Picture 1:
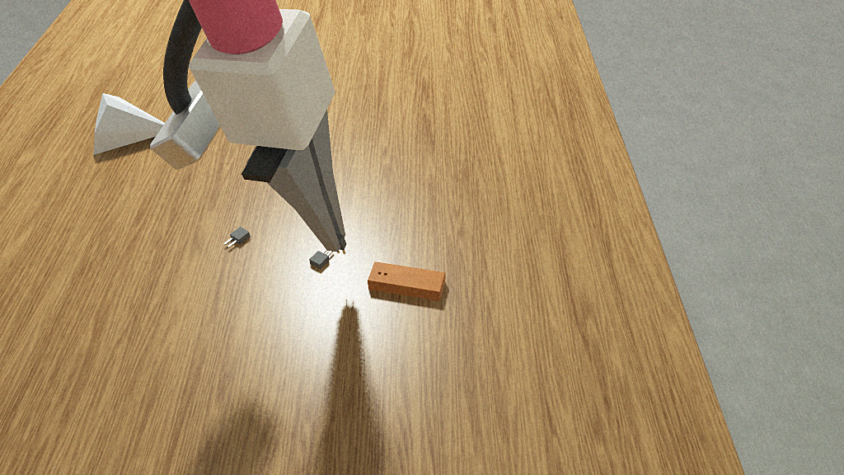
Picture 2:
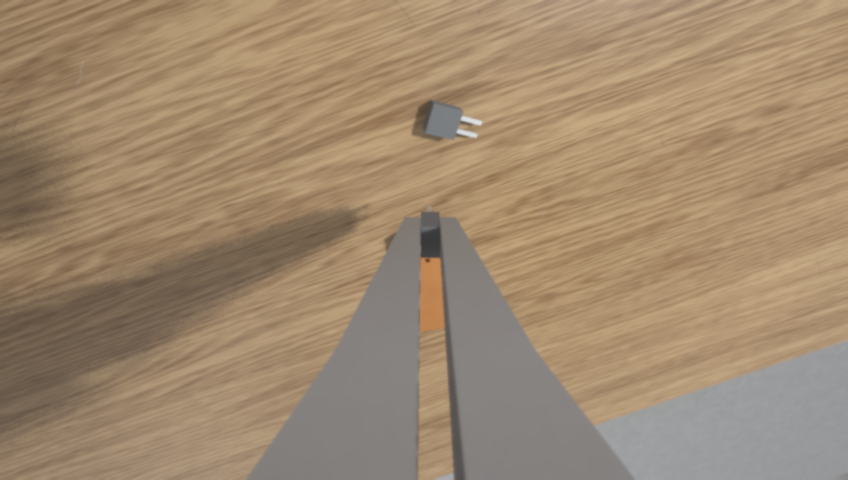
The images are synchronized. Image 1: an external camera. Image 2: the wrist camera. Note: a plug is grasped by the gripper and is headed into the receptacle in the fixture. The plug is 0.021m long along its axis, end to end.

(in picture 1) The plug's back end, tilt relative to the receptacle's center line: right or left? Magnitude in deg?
Left, 9°
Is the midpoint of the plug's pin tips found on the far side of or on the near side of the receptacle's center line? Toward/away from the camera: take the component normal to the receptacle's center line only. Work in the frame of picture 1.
Far side
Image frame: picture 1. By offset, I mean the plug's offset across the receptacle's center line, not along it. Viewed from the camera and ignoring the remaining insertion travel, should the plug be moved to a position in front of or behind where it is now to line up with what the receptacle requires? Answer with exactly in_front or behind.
in_front
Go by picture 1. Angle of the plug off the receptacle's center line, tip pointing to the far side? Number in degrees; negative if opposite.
7
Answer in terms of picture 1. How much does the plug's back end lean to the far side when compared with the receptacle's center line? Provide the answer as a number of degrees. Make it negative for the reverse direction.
-7
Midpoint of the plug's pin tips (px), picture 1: (341, 253)
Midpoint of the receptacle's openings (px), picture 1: (382, 273)
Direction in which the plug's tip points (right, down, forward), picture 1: [0.15, 0.60, 0.78]
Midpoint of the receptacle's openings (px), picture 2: (427, 256)
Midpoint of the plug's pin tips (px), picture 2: (429, 214)
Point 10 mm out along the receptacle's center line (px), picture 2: (431, 270)
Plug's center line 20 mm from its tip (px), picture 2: (430, 241)
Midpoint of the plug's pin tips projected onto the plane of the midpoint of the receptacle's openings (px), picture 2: (421, 193)
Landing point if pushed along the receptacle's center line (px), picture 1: (343, 267)
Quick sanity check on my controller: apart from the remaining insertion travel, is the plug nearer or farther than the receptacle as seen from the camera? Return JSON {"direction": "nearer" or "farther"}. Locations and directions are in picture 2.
{"direction": "nearer"}
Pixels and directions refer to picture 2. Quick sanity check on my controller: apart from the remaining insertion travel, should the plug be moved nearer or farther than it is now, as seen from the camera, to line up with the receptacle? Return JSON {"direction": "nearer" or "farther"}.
{"direction": "farther"}
